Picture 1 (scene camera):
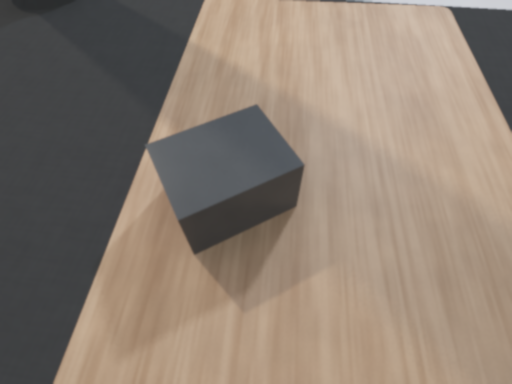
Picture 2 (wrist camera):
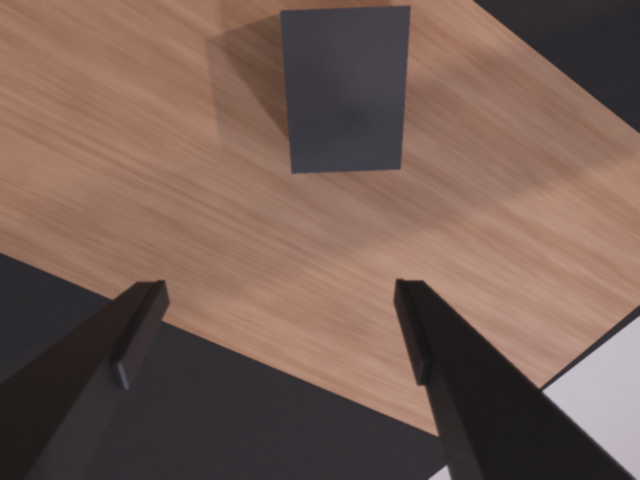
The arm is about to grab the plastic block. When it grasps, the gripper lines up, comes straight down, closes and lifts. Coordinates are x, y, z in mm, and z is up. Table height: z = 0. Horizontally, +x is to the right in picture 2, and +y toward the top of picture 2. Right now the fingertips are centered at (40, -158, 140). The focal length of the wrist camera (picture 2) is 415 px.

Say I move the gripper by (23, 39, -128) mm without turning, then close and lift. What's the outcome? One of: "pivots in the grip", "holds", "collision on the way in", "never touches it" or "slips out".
holds
